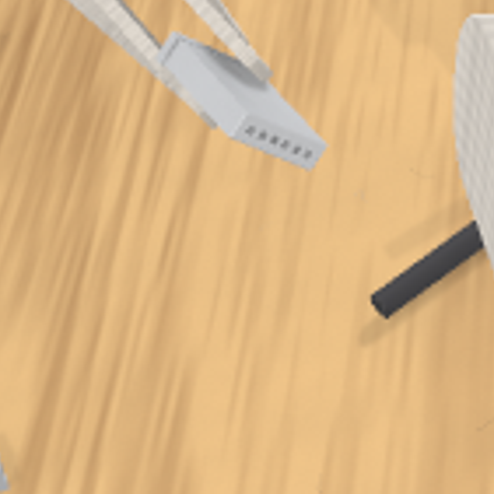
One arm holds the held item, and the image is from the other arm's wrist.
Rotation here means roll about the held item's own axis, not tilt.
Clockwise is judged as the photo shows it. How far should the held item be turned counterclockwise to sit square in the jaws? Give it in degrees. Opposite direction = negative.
-17

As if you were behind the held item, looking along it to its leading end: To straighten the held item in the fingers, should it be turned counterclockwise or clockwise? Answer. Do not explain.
Counterclockwise

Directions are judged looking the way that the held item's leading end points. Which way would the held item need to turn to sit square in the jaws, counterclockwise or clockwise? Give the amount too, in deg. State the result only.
Counterclockwise, 17 degrees
